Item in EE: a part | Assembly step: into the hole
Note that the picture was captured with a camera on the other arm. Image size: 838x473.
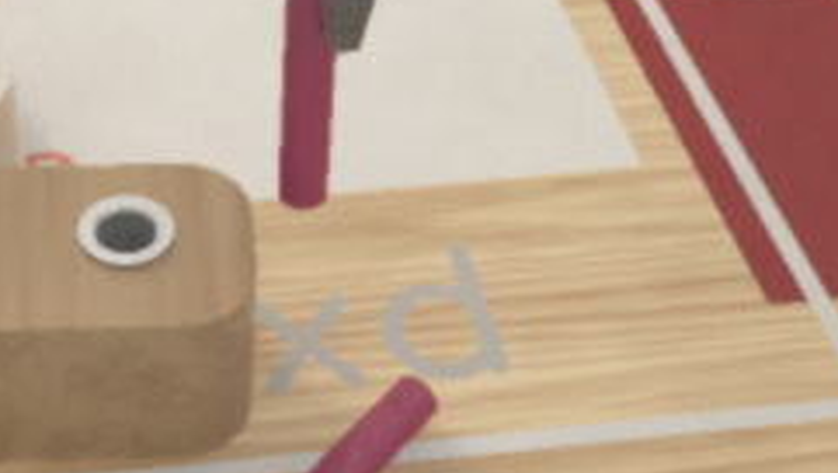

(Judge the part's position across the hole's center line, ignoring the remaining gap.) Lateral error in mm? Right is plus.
29.3 mm

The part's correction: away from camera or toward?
Toward the camera.

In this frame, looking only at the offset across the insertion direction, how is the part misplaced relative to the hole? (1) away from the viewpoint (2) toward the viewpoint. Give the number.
1

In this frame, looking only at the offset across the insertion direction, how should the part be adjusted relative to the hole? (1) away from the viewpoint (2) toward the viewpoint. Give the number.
2
